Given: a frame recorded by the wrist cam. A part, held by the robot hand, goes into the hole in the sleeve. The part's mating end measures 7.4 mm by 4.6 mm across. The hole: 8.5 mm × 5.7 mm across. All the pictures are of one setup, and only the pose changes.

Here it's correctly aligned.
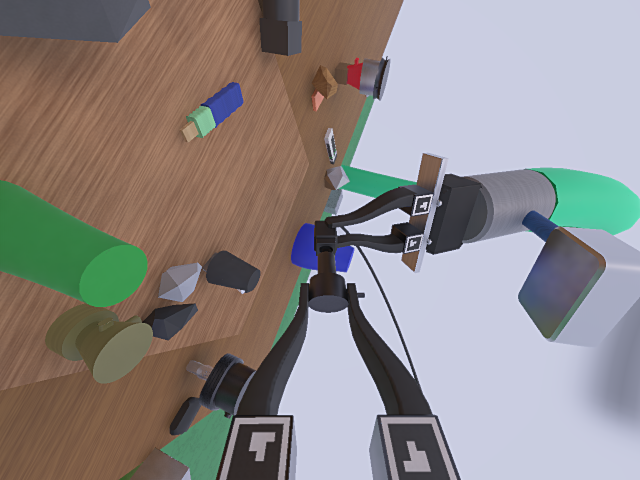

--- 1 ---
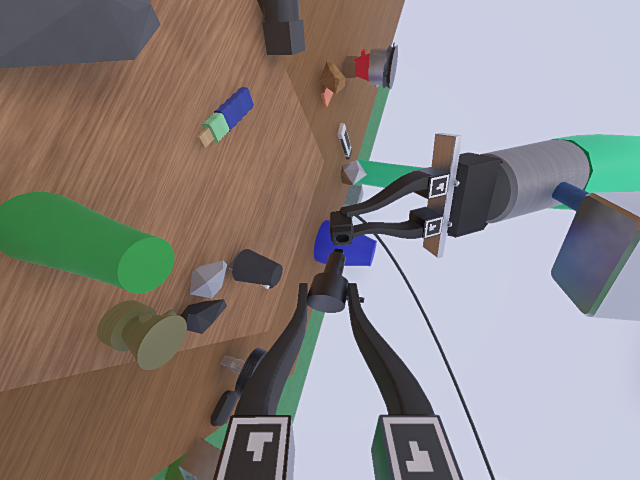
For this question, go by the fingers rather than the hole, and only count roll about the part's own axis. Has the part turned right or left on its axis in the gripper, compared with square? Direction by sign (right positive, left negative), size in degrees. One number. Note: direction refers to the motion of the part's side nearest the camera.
0.0
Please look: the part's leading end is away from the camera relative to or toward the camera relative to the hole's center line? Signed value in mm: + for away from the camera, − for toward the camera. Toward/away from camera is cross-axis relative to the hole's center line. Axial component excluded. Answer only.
4.6
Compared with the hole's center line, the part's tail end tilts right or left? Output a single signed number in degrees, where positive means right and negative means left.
-9.3
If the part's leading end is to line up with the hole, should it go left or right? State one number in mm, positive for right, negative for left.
2.8
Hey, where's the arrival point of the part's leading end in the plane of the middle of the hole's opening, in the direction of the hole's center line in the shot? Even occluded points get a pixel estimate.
(338, 244)

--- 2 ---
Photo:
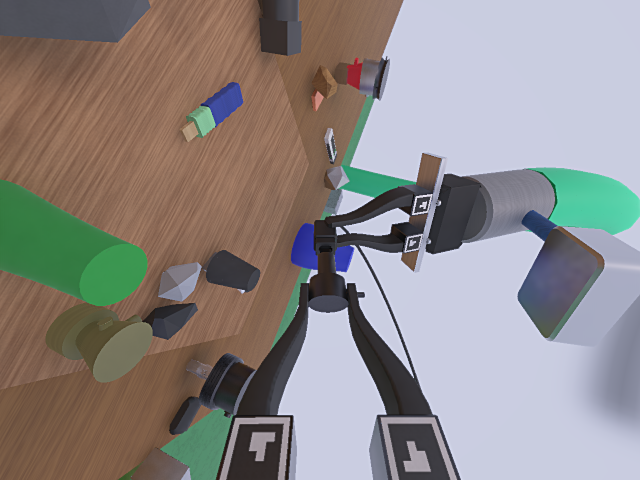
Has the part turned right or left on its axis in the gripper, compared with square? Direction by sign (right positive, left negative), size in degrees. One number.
0.0
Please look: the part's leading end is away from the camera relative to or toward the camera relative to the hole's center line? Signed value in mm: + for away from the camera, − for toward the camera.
0.3
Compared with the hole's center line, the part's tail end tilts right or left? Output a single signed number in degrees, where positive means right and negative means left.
0.2
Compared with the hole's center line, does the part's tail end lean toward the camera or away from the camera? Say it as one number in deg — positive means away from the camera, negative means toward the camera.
-0.3
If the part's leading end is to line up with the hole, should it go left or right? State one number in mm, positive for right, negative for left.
-0.1
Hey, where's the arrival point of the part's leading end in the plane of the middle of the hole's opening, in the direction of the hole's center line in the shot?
(325, 249)

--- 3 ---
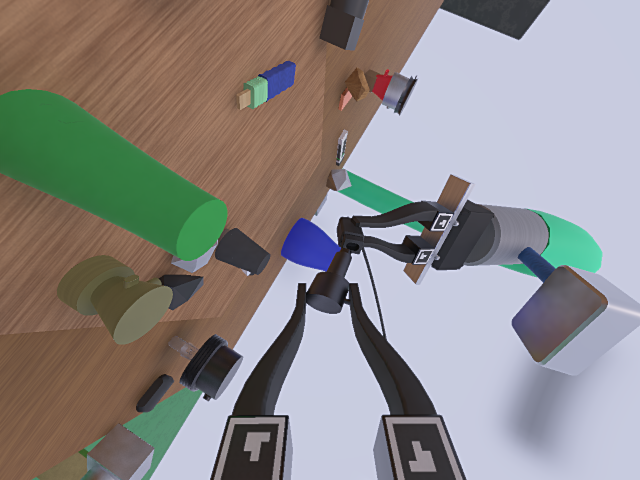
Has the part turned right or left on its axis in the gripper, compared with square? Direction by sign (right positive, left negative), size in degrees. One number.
5.3
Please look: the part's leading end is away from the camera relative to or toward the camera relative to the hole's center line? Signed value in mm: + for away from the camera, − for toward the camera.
-1.9
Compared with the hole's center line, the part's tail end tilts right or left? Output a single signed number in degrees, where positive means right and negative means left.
-19.2
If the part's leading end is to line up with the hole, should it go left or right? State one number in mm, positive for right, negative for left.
4.7
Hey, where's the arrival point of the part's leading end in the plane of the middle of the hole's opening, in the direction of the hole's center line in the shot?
(345, 245)

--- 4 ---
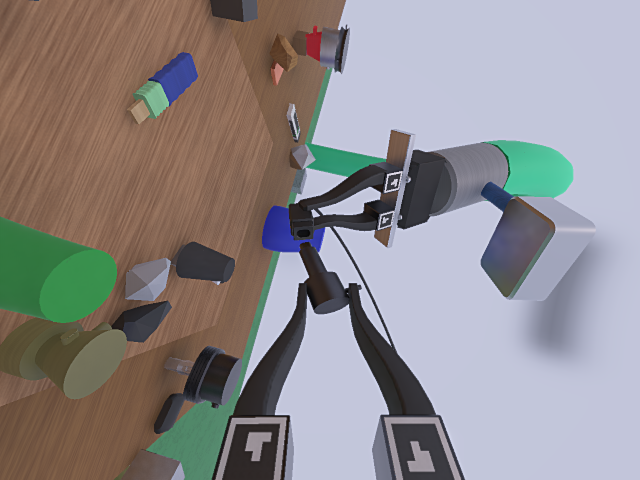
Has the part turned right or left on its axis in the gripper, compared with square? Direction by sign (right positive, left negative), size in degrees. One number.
2.1
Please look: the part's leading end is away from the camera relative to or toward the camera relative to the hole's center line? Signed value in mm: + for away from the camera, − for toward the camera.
3.0
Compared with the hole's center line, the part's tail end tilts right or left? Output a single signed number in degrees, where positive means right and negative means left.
9.9
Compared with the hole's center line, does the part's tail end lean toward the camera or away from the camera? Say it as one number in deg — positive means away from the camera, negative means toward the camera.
7.1
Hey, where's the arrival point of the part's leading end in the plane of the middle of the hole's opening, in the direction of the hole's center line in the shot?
(303, 237)

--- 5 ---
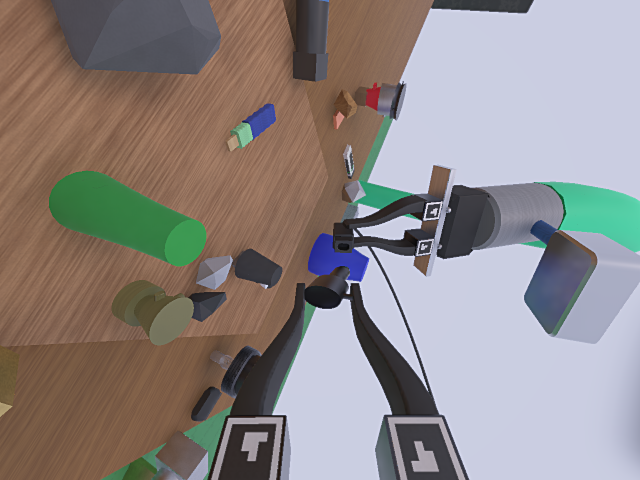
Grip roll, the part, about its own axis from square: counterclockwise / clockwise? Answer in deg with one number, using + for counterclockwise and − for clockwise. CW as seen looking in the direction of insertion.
-3.3
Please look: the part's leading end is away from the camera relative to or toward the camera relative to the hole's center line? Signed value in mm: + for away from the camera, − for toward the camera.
4.2
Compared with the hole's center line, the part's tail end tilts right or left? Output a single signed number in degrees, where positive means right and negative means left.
-13.9
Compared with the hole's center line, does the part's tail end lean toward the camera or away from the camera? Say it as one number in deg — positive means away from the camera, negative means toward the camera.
-16.4
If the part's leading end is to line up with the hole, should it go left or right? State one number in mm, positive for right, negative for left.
0.3
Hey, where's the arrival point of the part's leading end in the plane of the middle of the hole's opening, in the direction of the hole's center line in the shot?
(343, 252)
